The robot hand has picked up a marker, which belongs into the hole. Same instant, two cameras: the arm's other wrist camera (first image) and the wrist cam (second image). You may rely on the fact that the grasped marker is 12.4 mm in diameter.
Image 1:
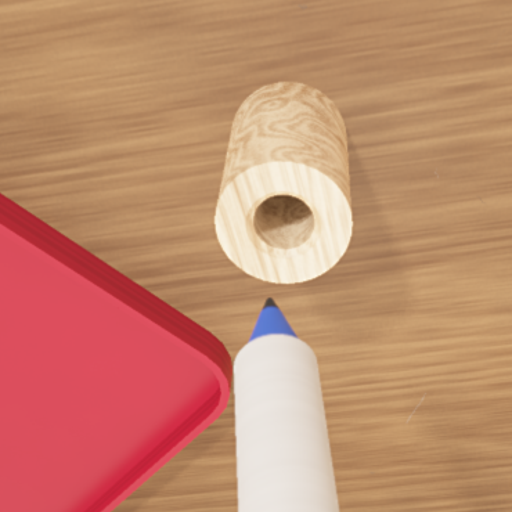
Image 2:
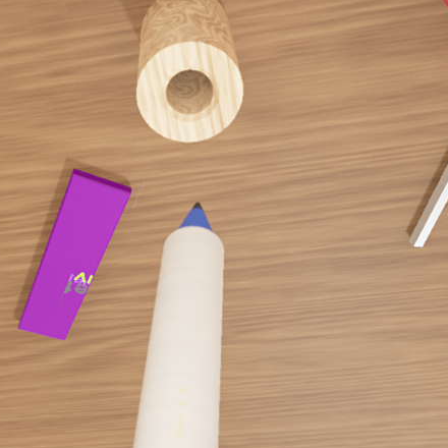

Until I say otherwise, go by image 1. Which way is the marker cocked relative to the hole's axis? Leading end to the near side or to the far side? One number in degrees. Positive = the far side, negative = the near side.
-1

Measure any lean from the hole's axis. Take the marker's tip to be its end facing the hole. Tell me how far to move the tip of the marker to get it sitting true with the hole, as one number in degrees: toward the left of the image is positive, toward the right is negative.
-6°

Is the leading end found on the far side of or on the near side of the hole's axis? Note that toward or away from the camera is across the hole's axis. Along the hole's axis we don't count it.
near side

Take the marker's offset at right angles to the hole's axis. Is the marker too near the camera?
Yes

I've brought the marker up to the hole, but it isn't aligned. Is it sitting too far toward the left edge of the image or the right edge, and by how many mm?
The left edge, 1.6 mm

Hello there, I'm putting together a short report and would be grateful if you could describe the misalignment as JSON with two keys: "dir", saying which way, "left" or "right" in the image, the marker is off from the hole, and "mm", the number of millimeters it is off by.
{"dir": "left", "mm": 1.6}
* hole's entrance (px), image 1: (283, 226)
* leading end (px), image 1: (269, 300)
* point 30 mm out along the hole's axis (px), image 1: (278, 313)
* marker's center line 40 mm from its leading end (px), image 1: (286, 489)
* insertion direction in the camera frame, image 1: [0.00, -0.70, 0.72]
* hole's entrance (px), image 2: (189, 95)
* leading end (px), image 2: (197, 204)
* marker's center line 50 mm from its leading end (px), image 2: (181, 382)
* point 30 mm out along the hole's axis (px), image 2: (194, 156)
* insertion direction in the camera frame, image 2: [0.00, -0.70, 0.72]
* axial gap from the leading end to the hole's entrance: 3.73 cm
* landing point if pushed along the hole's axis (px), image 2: (191, 122)
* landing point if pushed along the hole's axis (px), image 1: (278, 190)

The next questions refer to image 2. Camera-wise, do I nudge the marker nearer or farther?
nearer

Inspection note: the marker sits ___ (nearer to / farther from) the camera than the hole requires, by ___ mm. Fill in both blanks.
Farther from, 8.0 mm

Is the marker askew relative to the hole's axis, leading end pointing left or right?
right

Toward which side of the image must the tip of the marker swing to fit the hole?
Left
